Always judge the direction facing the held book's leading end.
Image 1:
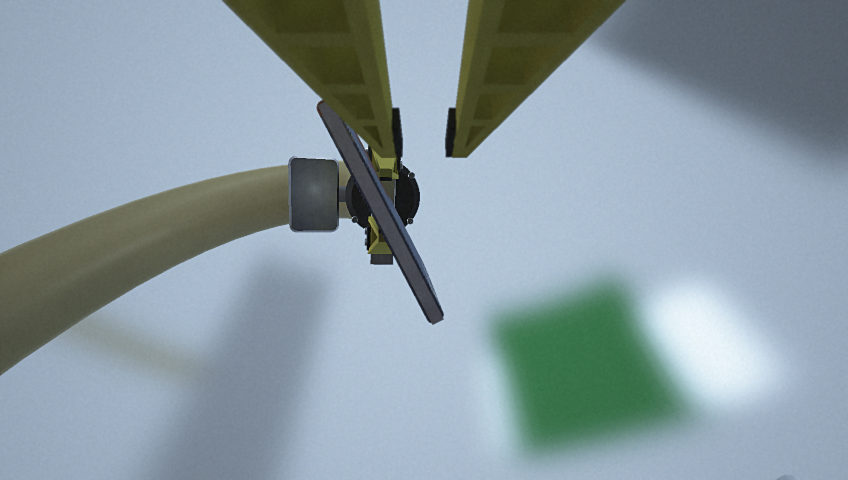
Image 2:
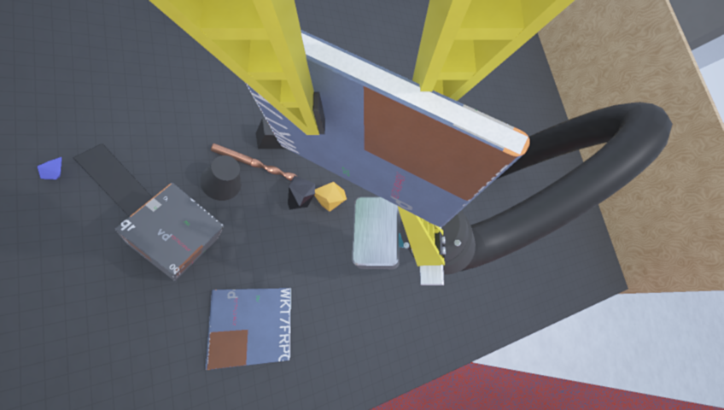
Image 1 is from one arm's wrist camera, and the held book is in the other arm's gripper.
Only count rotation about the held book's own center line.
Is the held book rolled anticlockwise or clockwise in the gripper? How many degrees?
29° anticlockwise

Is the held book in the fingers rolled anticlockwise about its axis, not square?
Yes
